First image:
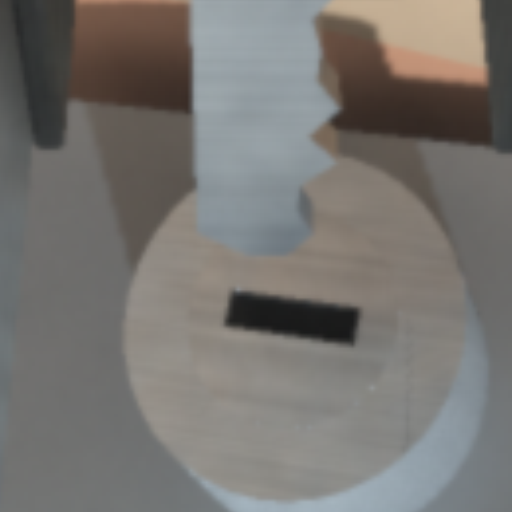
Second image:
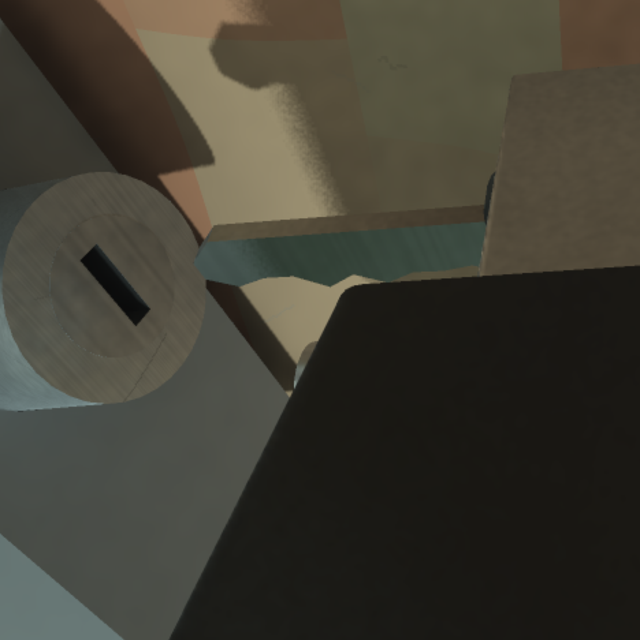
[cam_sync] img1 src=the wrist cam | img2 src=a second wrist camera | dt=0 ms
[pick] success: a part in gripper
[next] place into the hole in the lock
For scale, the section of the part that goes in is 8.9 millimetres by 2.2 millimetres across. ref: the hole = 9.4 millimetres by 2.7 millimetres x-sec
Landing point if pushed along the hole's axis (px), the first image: (298,290)
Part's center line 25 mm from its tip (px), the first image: (273,31)
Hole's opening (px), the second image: (116,285)
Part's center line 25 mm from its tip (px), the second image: (440,246)
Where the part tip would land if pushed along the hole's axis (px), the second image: (128,274)
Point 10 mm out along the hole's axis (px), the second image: (189,275)

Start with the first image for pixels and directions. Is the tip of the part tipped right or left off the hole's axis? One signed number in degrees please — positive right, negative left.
-13

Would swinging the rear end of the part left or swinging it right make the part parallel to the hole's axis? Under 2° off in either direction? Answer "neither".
Left
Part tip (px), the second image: (202,263)

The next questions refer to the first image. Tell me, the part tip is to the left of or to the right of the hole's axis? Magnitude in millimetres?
Right, 0.5 mm

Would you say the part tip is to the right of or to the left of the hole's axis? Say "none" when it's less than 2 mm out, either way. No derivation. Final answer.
none

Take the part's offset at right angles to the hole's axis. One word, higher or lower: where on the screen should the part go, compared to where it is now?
lower
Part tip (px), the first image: (266,239)

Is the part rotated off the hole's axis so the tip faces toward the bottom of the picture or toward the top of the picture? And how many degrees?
Down, 7°
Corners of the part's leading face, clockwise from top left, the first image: (246,224), (287,224), (287,255), (246,255)
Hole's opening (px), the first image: (291,317)
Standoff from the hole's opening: 10.3 mm
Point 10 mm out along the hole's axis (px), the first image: (260,269)

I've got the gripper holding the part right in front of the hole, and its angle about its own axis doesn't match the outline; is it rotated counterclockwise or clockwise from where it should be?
It's rotated 12° counterclockwise from where it should be.

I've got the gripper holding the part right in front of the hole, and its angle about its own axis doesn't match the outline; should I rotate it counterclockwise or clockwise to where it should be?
Rotate it 12° clockwise.

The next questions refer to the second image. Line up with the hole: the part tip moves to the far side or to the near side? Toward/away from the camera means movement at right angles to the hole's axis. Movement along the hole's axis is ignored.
Near side
